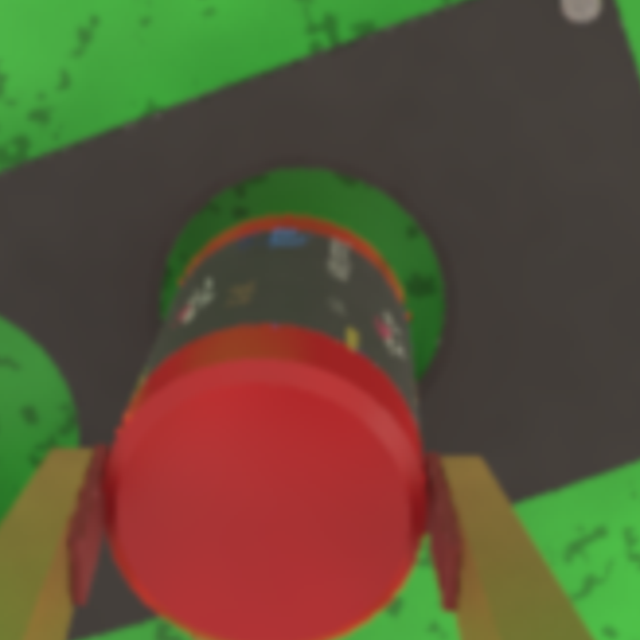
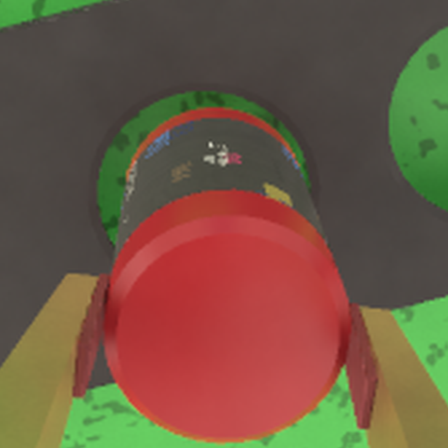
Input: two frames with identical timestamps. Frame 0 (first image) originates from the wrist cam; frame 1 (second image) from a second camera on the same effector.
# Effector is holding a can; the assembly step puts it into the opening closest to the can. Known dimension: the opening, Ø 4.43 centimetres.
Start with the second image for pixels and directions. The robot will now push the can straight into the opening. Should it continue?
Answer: Yes. It's lined up and straight, so push it straight in.
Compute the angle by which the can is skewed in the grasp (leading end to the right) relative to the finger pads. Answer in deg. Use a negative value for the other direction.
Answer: -2.9
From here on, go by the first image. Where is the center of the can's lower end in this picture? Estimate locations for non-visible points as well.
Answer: (289, 326)
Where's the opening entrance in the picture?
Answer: (302, 309)
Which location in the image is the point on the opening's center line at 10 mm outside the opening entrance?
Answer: (300, 330)
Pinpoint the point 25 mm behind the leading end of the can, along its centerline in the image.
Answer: (281, 383)
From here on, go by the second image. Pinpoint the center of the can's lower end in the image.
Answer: (214, 190)
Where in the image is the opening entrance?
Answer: (204, 196)
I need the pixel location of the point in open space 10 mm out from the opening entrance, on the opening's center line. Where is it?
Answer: (204, 212)
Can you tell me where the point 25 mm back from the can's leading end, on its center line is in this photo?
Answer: (218, 233)
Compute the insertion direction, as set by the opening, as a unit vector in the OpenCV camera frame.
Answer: [-0.05, -0.26, 0.97]
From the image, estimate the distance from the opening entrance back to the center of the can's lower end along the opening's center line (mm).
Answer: 2.3 mm
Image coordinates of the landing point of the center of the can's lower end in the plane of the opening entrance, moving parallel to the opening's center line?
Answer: (213, 187)
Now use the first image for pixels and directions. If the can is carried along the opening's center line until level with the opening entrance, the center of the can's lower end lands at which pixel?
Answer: (290, 322)
